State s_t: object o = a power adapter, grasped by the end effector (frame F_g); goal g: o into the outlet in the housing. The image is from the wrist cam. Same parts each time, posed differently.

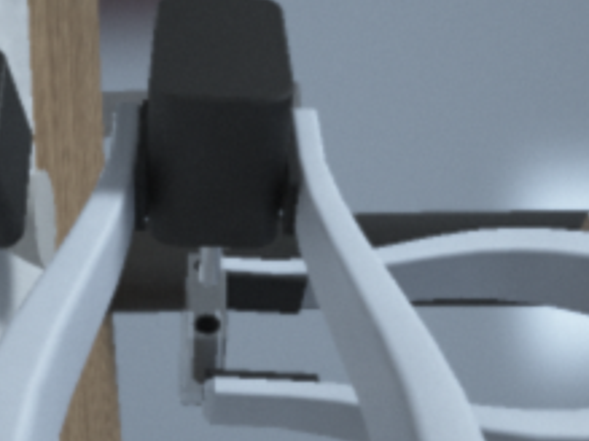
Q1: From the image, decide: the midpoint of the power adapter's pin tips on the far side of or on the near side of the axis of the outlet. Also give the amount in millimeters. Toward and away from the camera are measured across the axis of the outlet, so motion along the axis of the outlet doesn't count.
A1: 0 mm

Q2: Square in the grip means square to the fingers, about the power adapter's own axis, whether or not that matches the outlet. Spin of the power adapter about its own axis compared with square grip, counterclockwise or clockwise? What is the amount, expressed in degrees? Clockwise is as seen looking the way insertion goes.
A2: 0.0 deg

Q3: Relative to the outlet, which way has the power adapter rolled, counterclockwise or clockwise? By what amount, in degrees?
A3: 0.0 deg

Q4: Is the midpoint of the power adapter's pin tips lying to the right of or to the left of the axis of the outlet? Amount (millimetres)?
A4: 0 mm

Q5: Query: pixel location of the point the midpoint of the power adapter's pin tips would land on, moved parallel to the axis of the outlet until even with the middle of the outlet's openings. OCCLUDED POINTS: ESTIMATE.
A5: [206, 293]

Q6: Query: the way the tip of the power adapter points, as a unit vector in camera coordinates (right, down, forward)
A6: [-0.05, 0.81, 0.59]

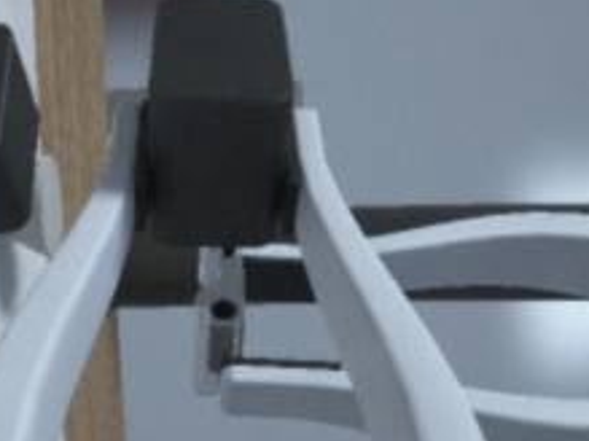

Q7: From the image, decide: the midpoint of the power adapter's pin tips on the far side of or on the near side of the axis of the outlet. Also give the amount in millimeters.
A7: 4 mm to the far side

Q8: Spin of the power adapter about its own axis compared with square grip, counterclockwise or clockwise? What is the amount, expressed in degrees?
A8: 0.0 deg

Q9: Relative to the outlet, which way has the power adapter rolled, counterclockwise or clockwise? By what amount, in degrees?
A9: 0.0 deg

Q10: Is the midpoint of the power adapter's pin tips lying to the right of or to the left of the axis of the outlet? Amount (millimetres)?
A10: 4 mm left

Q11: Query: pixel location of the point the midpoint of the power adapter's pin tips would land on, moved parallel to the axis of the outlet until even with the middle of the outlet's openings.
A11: [208, 263]

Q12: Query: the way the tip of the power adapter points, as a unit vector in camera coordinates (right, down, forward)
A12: [-0.05, 0.80, 0.60]

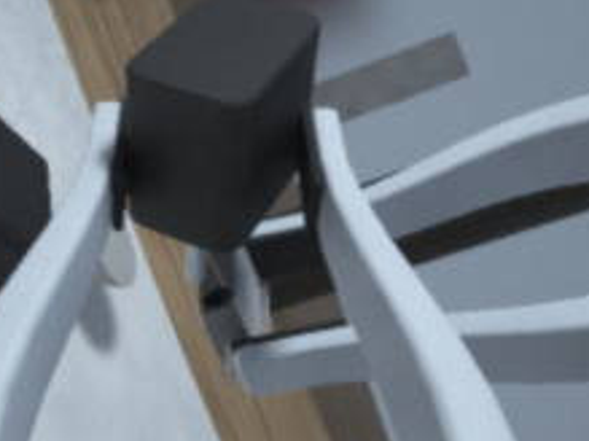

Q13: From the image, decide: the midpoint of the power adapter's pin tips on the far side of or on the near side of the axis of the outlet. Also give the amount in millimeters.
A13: 1 mm to the near side

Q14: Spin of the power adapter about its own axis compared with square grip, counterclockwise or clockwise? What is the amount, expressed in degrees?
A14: 27.1 deg clockwise

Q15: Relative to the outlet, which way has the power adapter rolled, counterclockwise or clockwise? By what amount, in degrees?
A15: 27.1 deg clockwise

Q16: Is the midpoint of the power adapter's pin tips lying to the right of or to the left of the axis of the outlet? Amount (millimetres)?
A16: 1 mm right

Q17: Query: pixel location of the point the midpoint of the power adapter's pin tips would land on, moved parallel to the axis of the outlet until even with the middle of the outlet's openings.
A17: [223, 267]

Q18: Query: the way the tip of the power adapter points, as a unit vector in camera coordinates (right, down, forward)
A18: [-0.05, 0.81, 0.59]

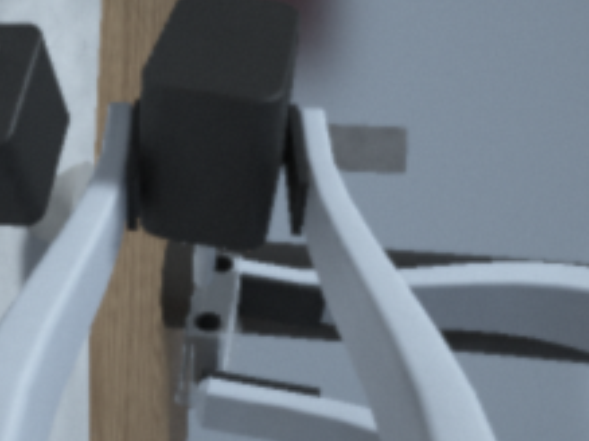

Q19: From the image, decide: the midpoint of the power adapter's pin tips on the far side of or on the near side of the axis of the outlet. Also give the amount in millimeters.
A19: 5 mm to the far side

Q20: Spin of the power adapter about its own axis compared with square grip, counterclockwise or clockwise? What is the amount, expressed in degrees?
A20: 10.6 deg clockwise

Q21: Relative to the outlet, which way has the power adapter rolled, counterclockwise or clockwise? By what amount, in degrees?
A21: 1.5 deg clockwise

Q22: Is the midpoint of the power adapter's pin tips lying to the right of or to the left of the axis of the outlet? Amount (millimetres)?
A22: 1 mm left

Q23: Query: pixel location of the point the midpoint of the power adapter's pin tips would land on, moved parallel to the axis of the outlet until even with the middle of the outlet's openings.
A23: [209, 276]

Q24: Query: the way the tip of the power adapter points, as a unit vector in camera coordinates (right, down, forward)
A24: [-0.06, 0.82, 0.58]

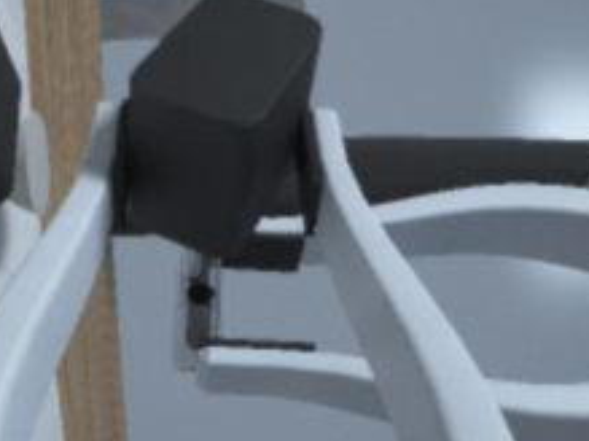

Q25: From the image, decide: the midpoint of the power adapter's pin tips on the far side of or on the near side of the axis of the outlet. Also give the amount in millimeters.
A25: 3 mm to the far side

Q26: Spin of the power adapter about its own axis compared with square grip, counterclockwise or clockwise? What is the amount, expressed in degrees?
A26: 25.5 deg clockwise

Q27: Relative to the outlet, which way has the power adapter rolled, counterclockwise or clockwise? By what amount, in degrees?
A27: 25.5 deg clockwise

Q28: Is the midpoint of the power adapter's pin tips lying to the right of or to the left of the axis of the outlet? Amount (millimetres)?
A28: 2 mm right

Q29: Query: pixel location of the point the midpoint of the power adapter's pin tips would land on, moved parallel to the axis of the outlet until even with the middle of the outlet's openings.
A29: [208, 250]

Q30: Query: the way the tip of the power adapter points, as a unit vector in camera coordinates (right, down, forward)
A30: [-0.09, 0.74, 0.66]
